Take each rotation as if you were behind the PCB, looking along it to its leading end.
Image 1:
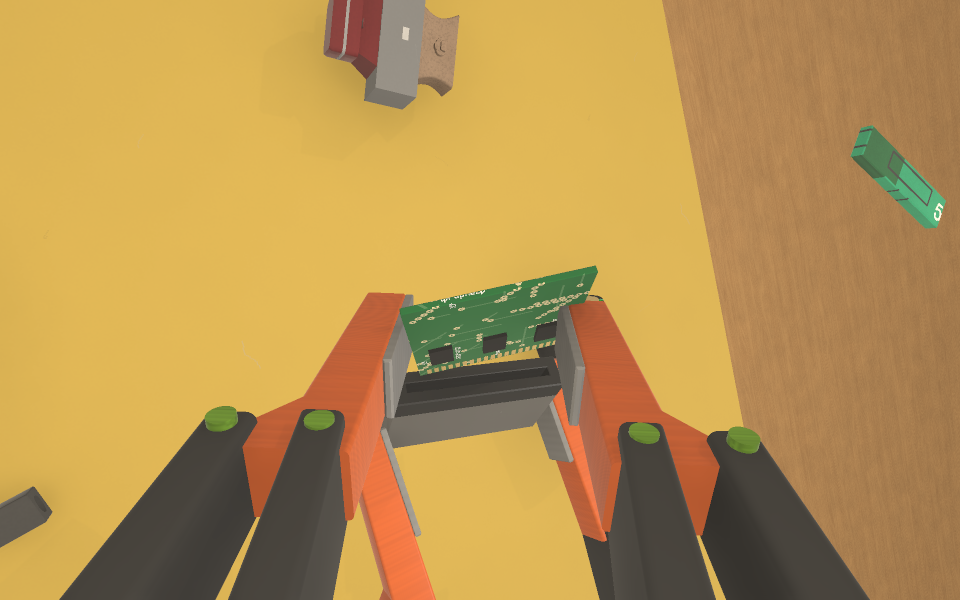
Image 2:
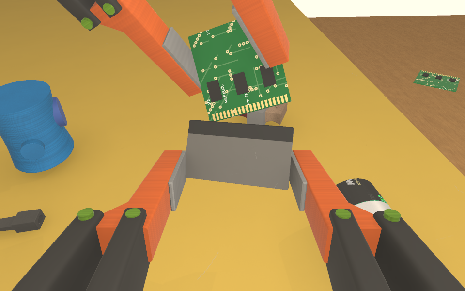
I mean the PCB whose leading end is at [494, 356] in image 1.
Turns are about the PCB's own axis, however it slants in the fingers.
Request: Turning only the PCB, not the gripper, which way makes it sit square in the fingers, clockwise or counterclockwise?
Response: clockwise
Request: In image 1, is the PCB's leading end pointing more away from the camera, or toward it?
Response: away
